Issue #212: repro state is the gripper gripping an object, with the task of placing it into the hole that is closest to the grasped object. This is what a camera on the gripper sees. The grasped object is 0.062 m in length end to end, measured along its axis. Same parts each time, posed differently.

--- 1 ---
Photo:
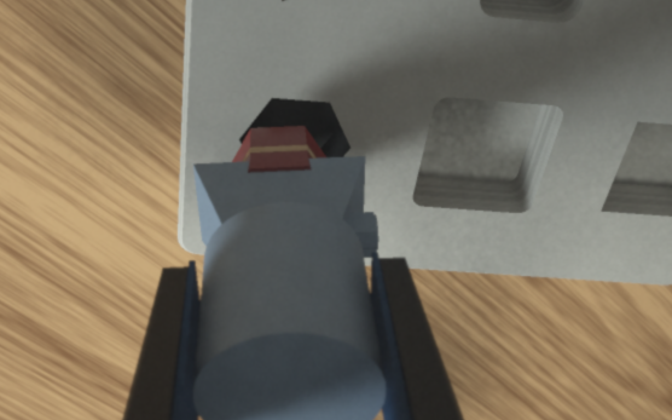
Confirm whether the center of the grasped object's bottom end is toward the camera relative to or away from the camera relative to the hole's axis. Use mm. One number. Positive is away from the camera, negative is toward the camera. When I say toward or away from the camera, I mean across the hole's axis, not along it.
0
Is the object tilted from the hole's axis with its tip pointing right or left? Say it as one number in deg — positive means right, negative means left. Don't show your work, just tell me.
0
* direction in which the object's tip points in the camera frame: [-0.01, -0.59, 0.81]

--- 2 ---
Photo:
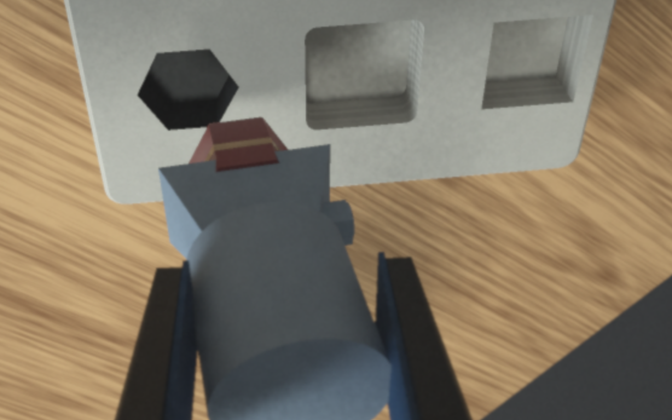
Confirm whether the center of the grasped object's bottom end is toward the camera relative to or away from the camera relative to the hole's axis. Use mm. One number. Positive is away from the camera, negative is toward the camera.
-3
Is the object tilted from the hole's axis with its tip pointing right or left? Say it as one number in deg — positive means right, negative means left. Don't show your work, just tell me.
-6
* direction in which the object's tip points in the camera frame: [-0.18, -0.62, 0.76]
